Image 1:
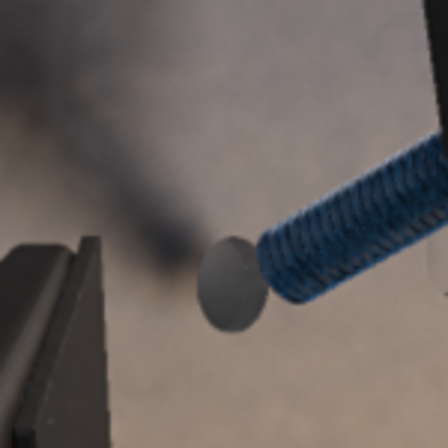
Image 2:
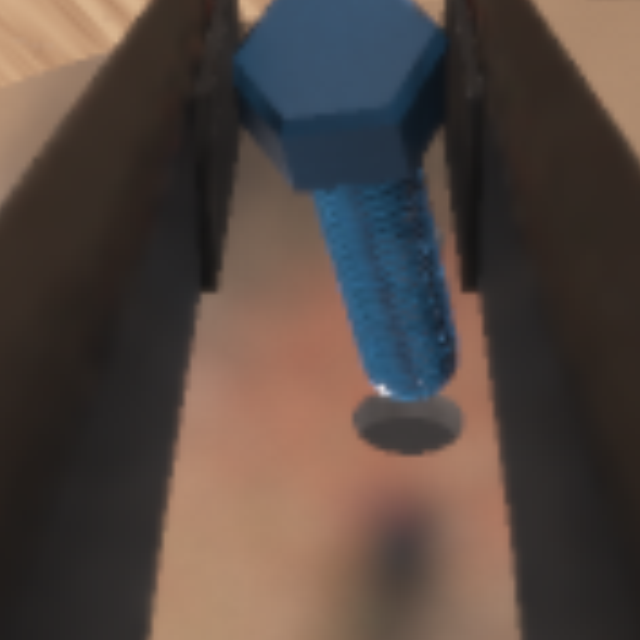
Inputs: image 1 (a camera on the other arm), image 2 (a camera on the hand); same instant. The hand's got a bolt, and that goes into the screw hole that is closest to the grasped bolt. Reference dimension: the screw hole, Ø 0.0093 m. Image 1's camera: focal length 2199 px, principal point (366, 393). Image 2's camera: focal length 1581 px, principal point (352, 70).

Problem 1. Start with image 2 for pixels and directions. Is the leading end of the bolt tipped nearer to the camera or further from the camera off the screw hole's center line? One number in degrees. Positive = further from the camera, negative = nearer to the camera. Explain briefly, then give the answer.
If it were straight, the bolt would be seen about 56° from end-on
It's seen about 31° from end-on
Its tail end leans 56 - 31 = 25° nearer to the camera, so its leading end points further from the camera
=> 25
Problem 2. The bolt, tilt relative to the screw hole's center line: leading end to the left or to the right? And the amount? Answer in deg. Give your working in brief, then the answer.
Leading end at (411, 358)
30 mm back along its center line: (353, 124)
If it were straight, that would be at (417, 8)
The difference has a component of 59.7 px to the left
At about 14.55 px/mm, that's 59.7 / 14.55 = 4.1 mm
Its tail end leans asin(4.1 / 30) = 8° that way, so its leading end points to the right
=> Right, 8°
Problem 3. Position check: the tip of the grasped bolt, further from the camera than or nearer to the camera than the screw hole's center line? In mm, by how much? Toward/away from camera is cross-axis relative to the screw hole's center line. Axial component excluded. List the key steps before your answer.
Image 2: leading end at (411, 358), screw hole at (408, 419)
Image 1: leading end at (284, 268), screw hole at (233, 285)
Let g be the gap along the axis, d the offset away from image 2's camera, and s the offset to the right in image 2
s ≈ 0.1 mm
In image 2 it looks 4.8 mm out along the axis: 0.81 g + 0.59 d = 4.8
In image 1 it looks -1.9 mm across the axis (down is positive): 0.99 d + 0.1 s = -1.9
Solving: g = 7.3 mm, d = -1.9 mm
=> Nearer, 1.9 mm
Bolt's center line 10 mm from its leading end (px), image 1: (362, 223)
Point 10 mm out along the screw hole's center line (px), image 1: (305, 289)
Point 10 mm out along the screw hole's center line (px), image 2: (410, 316)
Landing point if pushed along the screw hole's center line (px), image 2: (410, 434)
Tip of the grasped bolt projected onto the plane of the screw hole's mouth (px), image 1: (231, 265)
